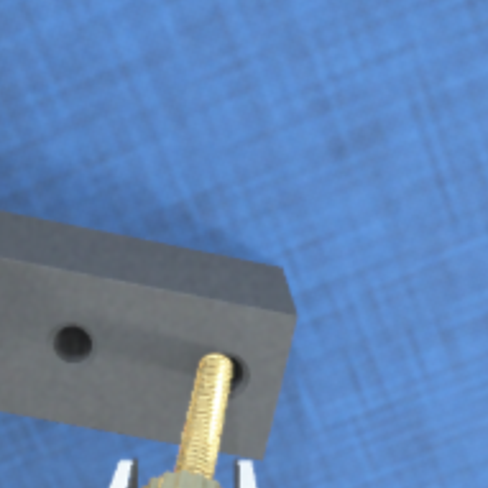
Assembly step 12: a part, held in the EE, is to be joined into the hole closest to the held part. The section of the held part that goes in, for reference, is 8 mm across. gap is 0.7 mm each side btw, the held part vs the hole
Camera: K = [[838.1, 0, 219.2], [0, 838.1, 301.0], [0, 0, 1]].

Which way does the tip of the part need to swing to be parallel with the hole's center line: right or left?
left
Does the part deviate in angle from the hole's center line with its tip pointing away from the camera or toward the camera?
toward
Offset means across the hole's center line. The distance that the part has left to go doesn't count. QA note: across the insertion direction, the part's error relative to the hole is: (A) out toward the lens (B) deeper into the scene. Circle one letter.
A
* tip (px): [215, 366]
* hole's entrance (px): [224, 376]
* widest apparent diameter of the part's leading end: 32 px
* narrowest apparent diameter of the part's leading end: 26 px
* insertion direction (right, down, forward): [0.00, -0.27, 0.96]
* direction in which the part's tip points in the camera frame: [0.11, -0.48, 0.87]
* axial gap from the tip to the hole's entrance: 1 mm
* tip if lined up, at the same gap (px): [224, 377]
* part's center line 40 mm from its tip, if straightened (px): [215, 438]
